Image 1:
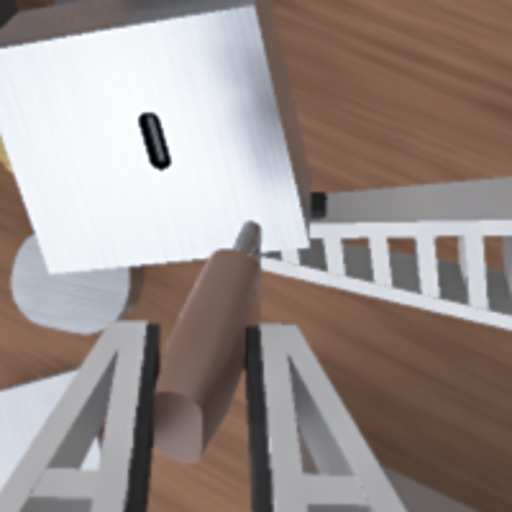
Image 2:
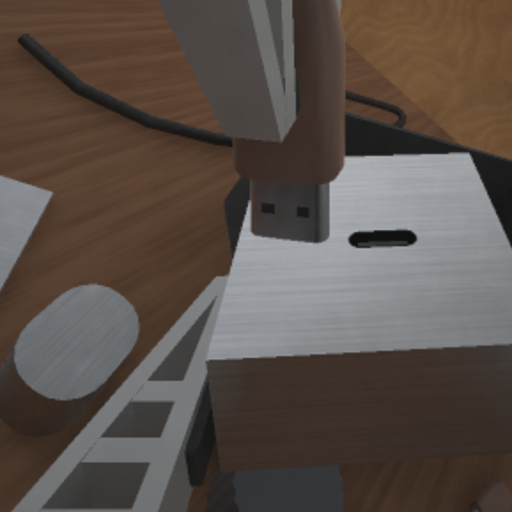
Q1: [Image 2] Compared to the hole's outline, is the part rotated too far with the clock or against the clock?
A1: with
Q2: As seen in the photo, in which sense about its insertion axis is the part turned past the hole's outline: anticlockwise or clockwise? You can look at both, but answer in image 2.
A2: clockwise
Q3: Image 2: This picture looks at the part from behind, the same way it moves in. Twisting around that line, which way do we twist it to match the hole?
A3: Counterclockwise.
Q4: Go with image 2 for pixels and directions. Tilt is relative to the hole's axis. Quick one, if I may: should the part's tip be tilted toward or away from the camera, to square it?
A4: Away
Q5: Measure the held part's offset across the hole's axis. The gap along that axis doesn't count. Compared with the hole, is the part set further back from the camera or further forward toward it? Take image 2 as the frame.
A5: Further forward
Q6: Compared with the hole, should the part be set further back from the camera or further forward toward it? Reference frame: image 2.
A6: Further back
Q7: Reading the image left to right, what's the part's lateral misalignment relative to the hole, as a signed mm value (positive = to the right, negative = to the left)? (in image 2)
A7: -10.7 mm
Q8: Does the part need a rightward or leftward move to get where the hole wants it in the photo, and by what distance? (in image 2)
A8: Rightward, 10.7 mm
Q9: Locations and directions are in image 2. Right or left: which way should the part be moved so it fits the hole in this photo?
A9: right
